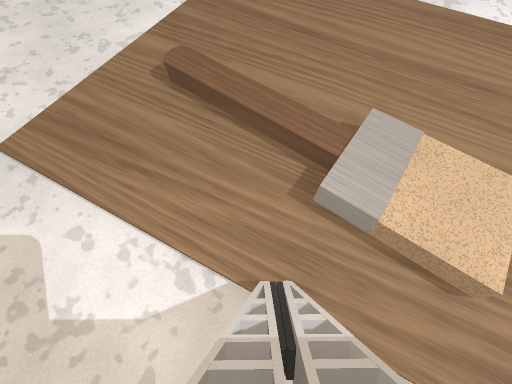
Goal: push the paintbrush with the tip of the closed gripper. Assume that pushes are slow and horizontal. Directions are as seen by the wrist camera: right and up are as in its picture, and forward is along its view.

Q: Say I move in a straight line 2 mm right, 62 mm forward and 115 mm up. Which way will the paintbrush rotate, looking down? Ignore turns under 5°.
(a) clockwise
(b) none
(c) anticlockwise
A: a

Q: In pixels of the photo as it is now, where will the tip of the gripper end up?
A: (270, 62)
